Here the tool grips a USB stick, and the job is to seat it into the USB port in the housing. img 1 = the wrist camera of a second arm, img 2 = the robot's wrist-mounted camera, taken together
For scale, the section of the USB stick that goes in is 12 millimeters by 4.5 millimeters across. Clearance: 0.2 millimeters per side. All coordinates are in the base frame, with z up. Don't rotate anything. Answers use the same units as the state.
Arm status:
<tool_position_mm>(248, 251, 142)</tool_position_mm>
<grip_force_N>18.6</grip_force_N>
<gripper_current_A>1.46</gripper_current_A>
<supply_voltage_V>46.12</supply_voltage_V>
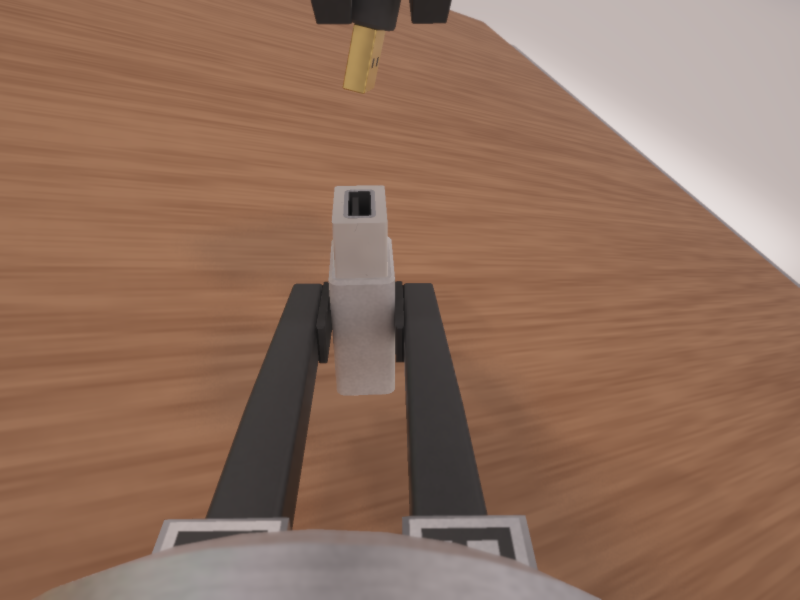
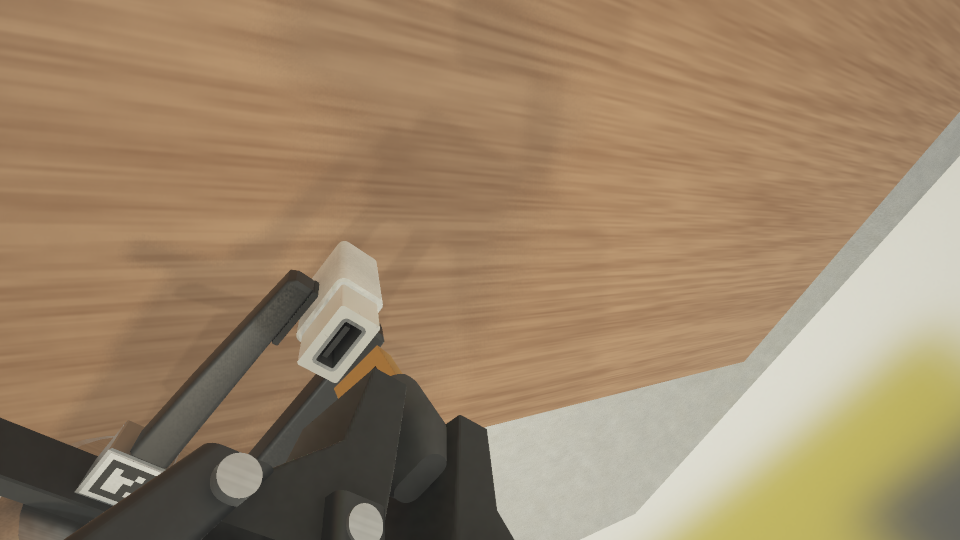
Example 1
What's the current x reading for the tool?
248
